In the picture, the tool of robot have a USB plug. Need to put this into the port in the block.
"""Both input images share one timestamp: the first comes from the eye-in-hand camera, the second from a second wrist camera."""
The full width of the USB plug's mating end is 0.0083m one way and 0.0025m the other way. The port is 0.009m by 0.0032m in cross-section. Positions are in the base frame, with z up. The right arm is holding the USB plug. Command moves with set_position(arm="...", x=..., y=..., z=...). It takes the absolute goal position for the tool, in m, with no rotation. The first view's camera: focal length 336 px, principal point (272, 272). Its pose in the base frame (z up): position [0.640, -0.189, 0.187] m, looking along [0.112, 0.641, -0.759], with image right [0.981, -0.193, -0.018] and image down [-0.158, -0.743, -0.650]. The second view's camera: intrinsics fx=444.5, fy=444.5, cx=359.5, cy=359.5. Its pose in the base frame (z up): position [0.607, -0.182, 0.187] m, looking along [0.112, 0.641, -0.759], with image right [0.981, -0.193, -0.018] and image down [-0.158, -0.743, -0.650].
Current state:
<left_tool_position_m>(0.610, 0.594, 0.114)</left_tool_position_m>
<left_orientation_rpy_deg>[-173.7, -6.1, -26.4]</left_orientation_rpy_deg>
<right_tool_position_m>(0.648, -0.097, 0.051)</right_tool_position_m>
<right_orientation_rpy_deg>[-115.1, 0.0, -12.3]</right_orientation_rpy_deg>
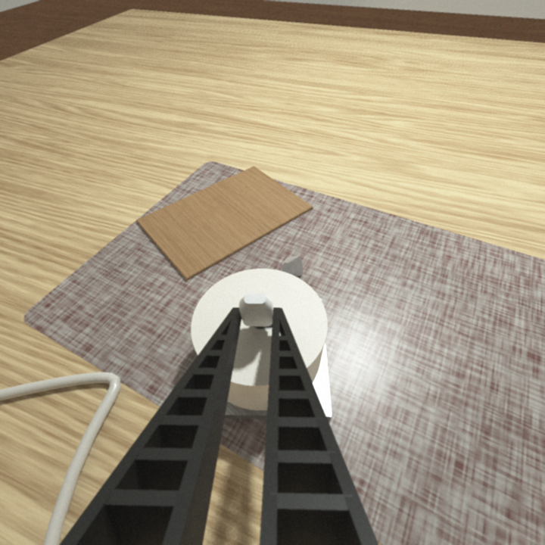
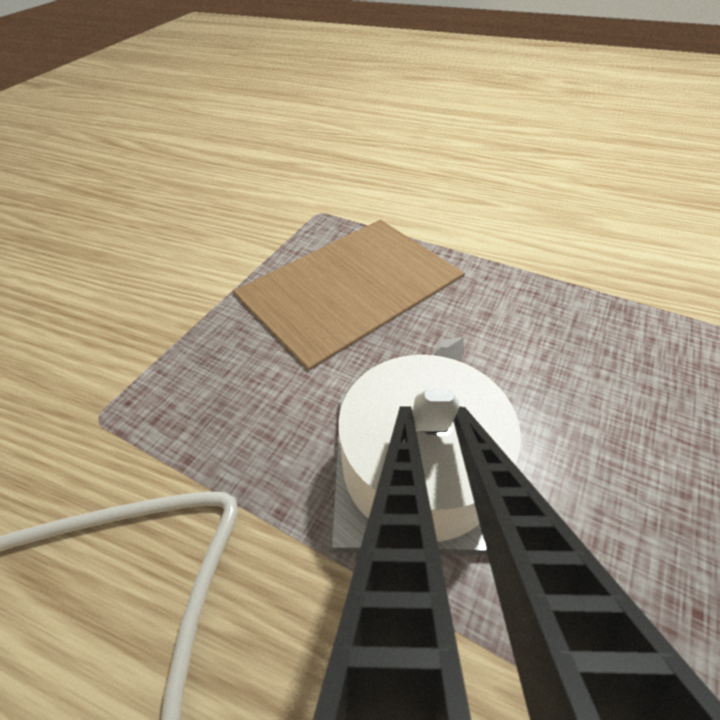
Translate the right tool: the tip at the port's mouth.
set_position(arm="right", x=0.651, y=-0.098, z=0.051)

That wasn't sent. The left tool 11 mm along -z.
set_position(arm="left", x=0.610, y=0.594, z=0.103)
